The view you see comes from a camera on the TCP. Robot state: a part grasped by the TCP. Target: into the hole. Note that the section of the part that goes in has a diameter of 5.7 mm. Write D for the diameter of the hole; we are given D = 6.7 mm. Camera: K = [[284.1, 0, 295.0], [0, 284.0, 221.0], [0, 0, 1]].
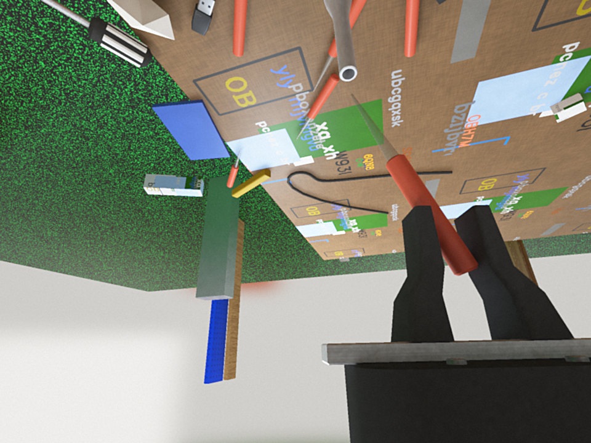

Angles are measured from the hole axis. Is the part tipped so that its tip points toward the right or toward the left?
Its tip points toward the left.
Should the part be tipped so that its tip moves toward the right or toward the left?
Its tip should move toward the right.
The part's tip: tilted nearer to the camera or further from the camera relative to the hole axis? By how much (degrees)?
Nearer, 7 degrees
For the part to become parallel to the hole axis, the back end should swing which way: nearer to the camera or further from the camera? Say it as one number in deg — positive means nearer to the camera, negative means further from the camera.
7
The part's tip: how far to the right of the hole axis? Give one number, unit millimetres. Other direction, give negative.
0
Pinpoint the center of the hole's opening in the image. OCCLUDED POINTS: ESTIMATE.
[348, 74]
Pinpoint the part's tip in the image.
[351, 94]
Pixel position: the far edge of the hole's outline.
[349, 79]
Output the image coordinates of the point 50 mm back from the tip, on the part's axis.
[403, 173]
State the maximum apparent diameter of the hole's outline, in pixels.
13 px
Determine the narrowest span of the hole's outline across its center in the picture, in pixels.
11 px
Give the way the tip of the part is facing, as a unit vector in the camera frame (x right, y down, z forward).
[-0.39, -0.85, 0.35]
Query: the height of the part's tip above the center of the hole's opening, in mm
14 mm
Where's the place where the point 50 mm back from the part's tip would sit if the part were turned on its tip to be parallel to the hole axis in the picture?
[362, 179]
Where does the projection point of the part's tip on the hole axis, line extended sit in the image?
[351, 93]
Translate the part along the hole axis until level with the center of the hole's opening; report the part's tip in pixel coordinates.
[348, 75]
